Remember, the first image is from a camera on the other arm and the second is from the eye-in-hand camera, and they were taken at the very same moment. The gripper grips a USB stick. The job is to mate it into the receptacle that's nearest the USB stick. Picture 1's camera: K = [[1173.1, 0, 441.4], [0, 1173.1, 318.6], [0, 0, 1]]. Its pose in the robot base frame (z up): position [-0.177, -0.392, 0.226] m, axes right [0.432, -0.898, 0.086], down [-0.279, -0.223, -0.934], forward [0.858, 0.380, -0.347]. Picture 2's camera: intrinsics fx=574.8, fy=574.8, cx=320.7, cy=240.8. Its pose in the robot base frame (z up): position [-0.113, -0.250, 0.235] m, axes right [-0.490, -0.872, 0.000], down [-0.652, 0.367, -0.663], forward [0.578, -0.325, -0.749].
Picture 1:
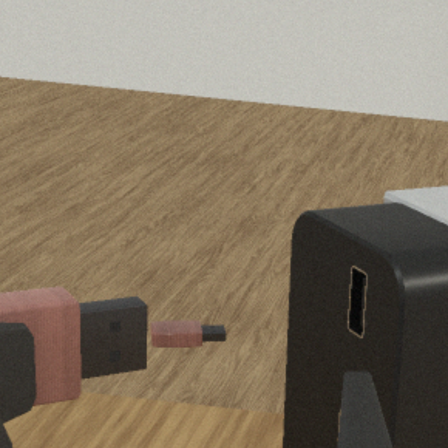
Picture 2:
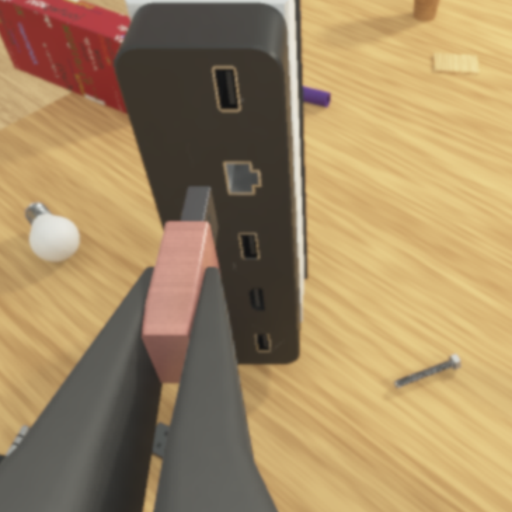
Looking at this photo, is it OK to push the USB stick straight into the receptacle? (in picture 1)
Yes. It's lined up and straight, so slide it straight in.
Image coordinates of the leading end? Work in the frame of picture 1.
[142, 332]
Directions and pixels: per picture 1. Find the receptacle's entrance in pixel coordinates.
[357, 302]
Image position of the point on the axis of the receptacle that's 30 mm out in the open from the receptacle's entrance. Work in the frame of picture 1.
[212, 323]
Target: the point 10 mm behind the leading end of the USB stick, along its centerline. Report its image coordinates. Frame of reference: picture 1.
[84, 340]
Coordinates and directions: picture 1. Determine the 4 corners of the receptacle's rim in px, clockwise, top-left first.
[352, 266], [366, 274], [362, 337], [348, 328]
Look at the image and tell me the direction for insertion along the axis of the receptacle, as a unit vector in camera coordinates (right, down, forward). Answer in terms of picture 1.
[0.82, -0.13, 0.56]
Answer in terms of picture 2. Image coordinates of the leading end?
[203, 207]
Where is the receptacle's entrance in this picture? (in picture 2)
[226, 89]
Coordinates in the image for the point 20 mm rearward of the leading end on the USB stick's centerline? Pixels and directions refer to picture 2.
[188, 283]
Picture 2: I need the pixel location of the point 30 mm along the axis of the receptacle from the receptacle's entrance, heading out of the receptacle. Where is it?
[212, 166]
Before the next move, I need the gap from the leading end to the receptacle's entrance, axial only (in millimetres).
42.8
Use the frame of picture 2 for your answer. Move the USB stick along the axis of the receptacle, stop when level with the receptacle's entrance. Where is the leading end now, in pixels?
[226, 89]
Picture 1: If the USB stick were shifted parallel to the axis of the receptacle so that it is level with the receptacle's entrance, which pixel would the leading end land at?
[357, 301]
